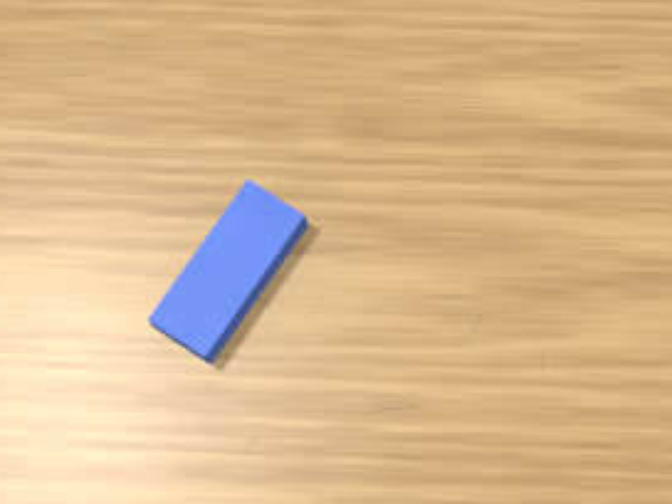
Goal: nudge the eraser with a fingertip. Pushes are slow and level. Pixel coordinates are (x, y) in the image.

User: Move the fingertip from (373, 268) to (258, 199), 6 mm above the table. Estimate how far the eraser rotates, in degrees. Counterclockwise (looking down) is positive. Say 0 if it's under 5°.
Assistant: 43
